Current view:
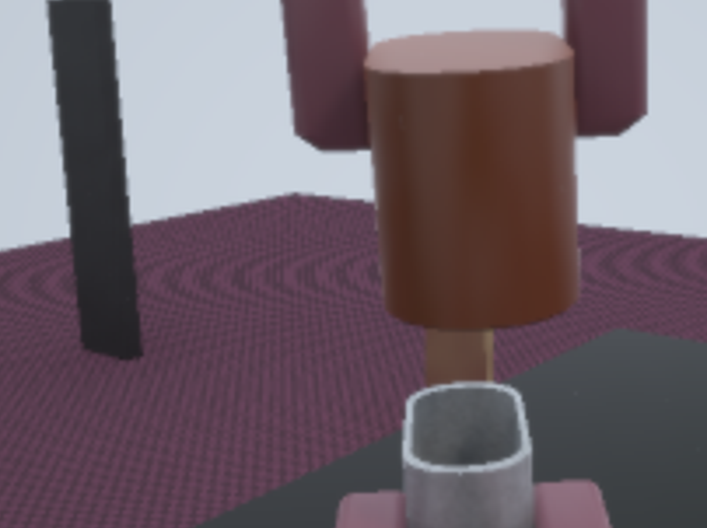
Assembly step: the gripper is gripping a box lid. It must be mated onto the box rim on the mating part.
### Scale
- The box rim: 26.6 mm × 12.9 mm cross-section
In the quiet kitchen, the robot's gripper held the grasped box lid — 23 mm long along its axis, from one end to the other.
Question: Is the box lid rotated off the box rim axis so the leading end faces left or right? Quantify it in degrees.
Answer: 0.1° right
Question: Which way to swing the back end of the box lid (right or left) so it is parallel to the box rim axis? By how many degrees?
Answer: 0.1° right
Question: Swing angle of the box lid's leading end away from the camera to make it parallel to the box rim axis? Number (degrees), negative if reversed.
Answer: -4.3
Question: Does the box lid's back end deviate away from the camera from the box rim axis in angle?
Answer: No
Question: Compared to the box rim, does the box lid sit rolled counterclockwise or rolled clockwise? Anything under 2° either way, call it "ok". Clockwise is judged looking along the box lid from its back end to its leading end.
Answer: ok
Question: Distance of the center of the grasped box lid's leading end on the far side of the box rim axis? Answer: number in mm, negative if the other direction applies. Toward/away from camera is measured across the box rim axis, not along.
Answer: -0.3
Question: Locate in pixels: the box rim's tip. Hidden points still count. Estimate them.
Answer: (465, 423)
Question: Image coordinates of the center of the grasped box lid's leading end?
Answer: (478, 275)
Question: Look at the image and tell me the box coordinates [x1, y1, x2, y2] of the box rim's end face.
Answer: [402, 382, 530, 472]
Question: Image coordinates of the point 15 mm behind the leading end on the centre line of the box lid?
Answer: (470, 131)
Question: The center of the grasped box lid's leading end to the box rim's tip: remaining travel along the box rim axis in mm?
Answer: 16.0 mm
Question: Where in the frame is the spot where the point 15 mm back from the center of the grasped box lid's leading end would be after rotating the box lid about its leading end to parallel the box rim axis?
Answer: (470, 129)
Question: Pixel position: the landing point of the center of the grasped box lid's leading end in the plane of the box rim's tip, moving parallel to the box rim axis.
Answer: (486, 422)
